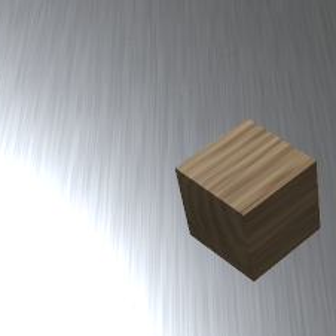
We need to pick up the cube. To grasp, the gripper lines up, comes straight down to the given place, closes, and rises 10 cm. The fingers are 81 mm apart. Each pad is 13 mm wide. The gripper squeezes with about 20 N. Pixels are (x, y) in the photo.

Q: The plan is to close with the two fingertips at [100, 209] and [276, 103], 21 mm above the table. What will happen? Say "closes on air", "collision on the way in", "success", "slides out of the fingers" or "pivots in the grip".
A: closes on air
